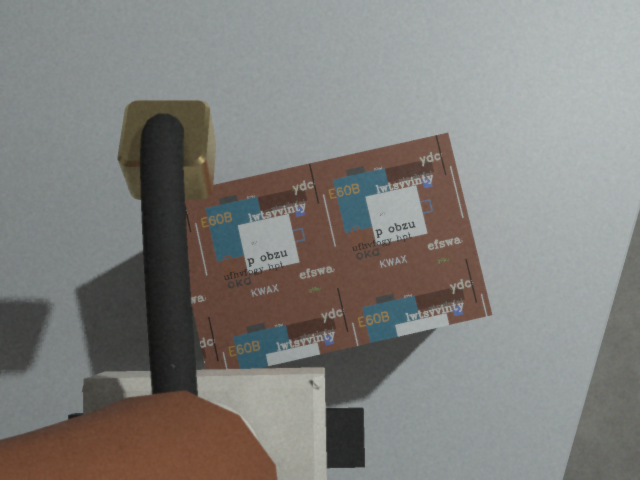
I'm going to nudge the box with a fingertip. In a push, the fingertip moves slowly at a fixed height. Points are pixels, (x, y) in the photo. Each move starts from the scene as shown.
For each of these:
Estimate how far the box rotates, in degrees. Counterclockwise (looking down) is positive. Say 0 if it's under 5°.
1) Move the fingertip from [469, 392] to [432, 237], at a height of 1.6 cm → 33
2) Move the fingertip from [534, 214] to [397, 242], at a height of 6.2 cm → 0
